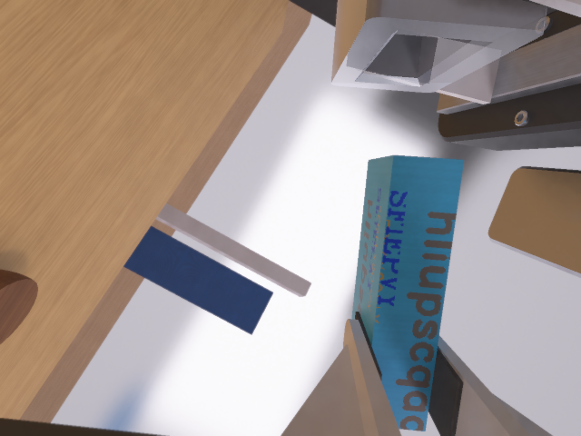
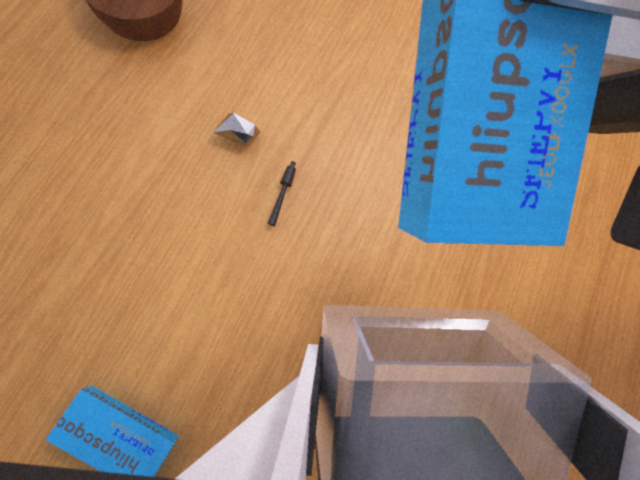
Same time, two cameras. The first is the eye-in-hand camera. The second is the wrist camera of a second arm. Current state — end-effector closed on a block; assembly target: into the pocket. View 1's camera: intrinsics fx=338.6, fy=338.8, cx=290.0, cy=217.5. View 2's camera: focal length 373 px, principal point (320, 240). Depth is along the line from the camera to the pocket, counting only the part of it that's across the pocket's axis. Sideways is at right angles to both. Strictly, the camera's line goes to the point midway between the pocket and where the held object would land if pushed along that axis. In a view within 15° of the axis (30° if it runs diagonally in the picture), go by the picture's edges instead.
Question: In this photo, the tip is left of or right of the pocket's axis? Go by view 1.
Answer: right
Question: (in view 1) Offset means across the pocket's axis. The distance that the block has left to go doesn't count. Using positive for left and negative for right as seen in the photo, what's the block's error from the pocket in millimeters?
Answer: -1.9 mm
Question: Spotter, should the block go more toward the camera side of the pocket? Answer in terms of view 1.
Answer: No
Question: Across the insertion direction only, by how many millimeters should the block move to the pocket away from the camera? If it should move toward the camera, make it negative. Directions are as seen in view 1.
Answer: +4.5 mm
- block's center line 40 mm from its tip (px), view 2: (509, 24)
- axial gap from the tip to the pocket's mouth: 23.1 mm
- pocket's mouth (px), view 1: (409, 65)
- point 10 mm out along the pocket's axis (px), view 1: (405, 107)
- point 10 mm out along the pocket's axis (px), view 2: (444, 294)
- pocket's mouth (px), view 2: (437, 337)
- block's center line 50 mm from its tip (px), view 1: (384, 352)
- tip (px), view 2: (476, 236)
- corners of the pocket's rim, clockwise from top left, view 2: (360, 319), (486, 322), (528, 358), (376, 355)
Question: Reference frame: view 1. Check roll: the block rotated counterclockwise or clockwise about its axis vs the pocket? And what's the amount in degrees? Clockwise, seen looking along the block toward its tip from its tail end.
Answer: counterclockwise, 4°
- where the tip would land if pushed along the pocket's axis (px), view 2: (459, 338)
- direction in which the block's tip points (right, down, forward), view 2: [-0.06, 0.97, 0.21]
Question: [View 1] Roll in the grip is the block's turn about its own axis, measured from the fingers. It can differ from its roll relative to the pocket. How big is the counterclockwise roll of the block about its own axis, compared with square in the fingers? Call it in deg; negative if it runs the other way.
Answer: 0
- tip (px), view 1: (407, 159)
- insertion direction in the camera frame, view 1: [0.07, -0.99, -0.13]
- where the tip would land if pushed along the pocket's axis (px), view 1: (418, 59)
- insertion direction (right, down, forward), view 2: [-0.07, 0.97, 0.22]
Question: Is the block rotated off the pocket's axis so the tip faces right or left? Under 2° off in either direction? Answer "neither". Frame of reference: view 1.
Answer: neither
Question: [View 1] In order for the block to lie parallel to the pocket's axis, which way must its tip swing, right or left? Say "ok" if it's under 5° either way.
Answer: ok
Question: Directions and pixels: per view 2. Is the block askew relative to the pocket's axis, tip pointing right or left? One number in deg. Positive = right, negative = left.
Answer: +1
